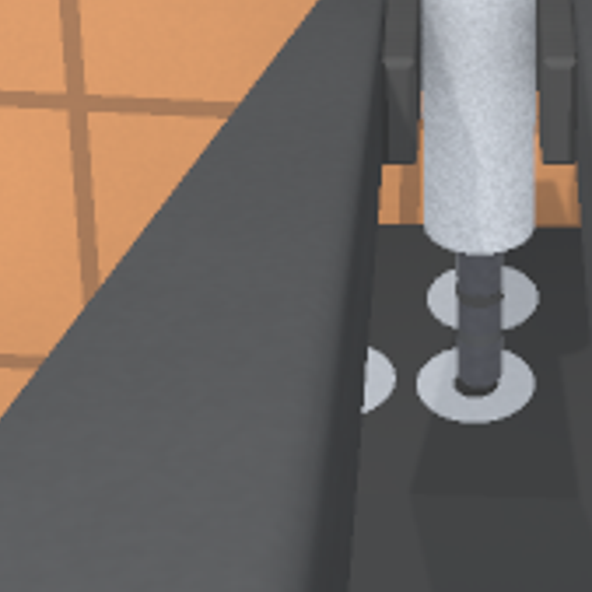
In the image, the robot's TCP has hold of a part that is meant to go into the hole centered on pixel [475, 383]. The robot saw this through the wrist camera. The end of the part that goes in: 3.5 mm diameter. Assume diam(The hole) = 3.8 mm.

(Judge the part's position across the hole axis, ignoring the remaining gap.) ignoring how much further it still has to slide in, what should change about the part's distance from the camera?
make it farther
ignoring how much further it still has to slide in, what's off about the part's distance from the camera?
it's too close
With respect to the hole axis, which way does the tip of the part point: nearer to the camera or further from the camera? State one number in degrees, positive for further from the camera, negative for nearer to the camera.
-3
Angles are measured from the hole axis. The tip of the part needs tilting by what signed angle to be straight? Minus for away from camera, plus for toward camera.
-3°
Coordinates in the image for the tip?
[479, 378]
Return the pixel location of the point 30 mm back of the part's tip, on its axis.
[478, 33]
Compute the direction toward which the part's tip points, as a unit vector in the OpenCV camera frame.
[0.02, 0.91, 0.41]
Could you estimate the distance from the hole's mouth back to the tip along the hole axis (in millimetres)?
7 mm
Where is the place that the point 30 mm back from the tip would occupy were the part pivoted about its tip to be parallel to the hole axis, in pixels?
[469, 45]
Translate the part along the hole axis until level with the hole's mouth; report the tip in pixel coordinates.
[481, 448]
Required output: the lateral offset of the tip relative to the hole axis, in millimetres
8 mm
